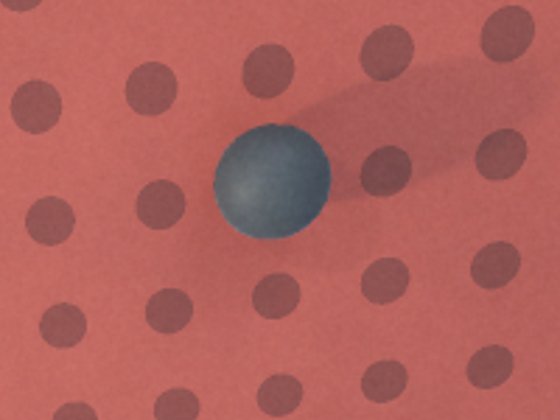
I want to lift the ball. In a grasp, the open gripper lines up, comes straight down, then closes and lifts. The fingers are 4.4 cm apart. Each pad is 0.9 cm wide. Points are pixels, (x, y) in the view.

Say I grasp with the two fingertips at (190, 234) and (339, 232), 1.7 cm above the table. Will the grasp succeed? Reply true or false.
false
